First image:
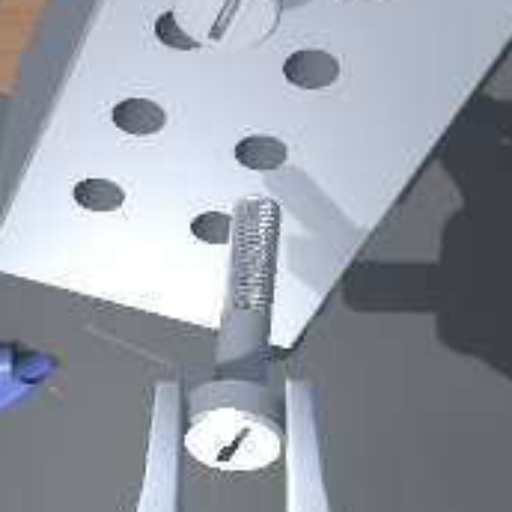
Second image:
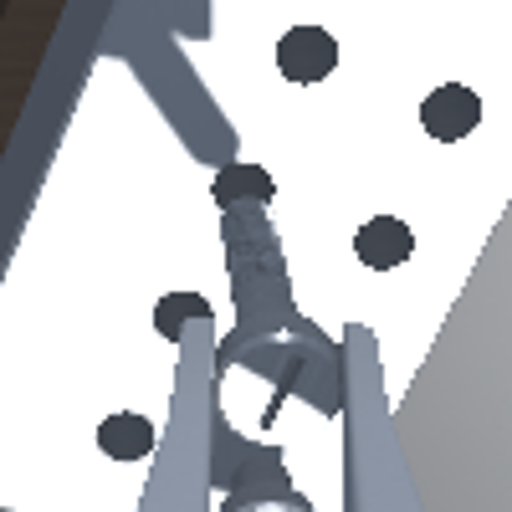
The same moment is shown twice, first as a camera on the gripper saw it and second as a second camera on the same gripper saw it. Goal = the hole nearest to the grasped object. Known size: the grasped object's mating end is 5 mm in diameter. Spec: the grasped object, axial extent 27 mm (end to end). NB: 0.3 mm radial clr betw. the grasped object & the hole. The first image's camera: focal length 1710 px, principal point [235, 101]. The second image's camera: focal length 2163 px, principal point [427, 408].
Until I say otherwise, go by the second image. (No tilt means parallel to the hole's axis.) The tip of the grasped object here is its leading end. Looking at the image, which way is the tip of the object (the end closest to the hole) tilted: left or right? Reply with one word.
left
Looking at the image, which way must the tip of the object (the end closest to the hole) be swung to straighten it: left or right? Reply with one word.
right
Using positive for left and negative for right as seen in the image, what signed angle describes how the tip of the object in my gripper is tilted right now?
2°
